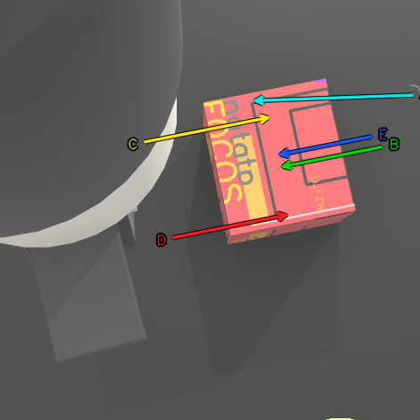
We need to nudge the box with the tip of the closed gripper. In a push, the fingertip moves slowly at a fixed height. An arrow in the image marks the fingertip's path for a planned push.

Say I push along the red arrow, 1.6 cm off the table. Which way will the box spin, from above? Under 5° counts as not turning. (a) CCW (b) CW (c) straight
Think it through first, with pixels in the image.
The push goes from [173, 237] to [285, 215].
In the image, it goes mostly right.
The center of mass is at [274, 164].
The push's line passes below the center of mass.
Pushing right, below the center of mass, turns it counterclockwise.
Answer: a
